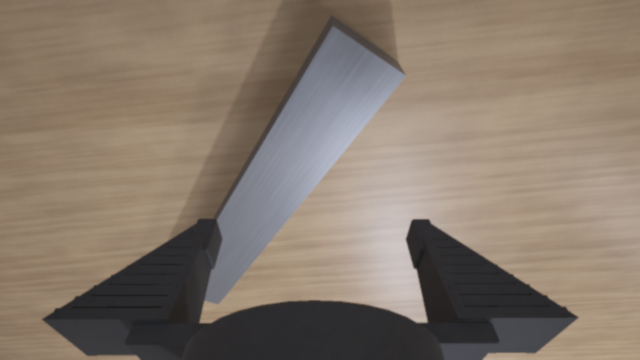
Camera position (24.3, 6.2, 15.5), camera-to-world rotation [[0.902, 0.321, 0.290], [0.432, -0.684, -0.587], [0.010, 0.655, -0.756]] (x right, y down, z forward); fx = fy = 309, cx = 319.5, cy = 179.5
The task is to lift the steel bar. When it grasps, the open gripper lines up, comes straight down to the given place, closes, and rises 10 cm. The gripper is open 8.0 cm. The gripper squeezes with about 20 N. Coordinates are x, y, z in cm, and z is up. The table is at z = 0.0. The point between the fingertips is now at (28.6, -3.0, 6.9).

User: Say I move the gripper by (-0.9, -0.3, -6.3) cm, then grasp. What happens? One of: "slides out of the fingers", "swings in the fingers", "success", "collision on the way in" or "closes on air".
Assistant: swings in the fingers
